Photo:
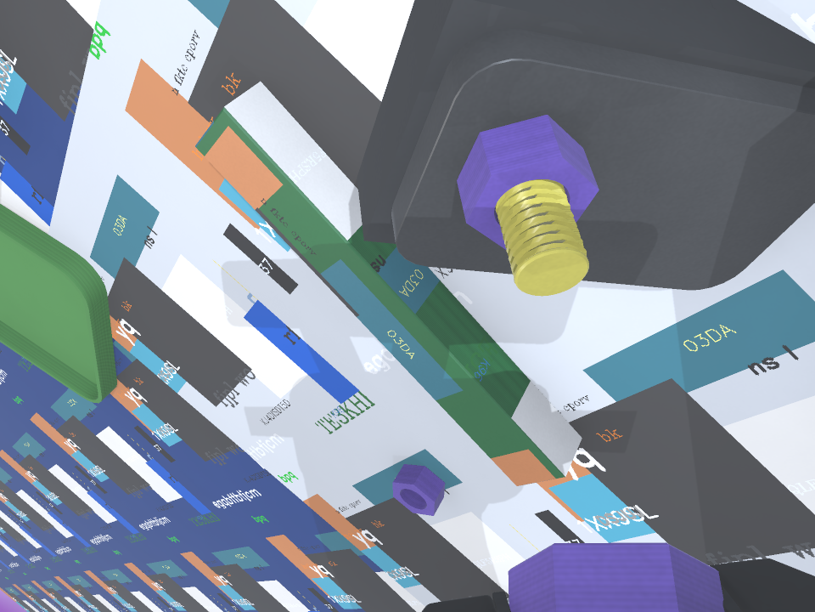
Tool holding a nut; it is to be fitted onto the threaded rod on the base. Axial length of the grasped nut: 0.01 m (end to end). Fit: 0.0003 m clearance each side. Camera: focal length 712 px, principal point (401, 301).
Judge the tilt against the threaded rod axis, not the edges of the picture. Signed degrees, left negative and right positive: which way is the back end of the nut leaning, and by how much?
-9.8°
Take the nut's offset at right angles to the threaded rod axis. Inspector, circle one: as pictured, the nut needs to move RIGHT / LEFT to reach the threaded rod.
Right
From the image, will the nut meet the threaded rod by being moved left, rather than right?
No
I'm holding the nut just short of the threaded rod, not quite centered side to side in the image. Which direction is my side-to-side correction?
Rightward.
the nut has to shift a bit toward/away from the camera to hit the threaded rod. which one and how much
away, 7.8 mm
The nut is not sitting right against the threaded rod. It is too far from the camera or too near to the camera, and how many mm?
Too near to the camera, by 7.8 mm.
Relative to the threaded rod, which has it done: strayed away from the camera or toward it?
toward
